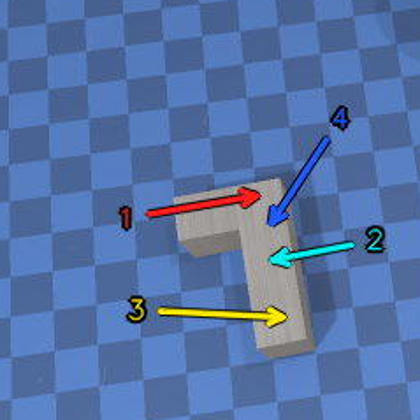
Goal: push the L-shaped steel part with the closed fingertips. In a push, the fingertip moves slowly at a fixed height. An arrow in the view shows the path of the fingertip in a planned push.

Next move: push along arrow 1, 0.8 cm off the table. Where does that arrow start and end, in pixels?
From (149, 214) to (256, 195)

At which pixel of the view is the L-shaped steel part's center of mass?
(258, 256)

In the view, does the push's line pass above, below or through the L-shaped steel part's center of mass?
Above it

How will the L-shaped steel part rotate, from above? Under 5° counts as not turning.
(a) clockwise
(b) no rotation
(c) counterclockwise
a
